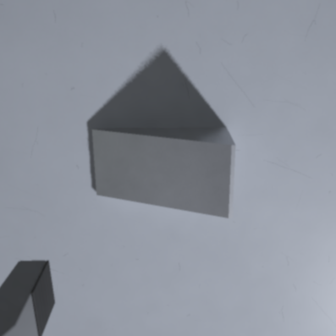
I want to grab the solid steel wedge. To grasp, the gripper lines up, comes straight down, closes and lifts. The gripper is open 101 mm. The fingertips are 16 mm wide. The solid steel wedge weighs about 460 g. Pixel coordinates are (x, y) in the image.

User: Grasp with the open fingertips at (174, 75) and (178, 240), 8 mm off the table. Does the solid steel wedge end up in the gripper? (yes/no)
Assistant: yes
